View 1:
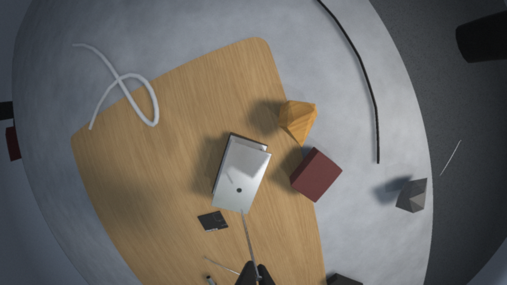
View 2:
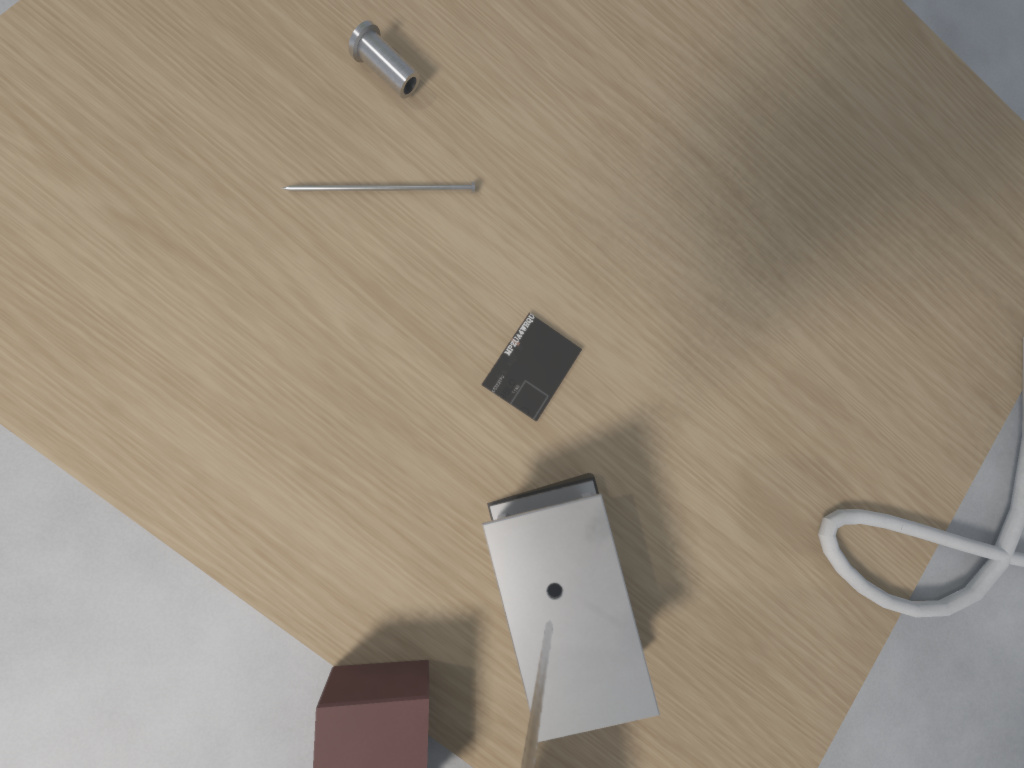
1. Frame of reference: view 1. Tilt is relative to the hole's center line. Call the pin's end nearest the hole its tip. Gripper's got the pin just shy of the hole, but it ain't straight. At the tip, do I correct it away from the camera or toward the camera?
Away
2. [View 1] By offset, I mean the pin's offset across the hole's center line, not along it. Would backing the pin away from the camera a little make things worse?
Yes
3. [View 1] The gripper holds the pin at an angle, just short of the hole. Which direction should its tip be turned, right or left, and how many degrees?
Right, 4.1 degrees
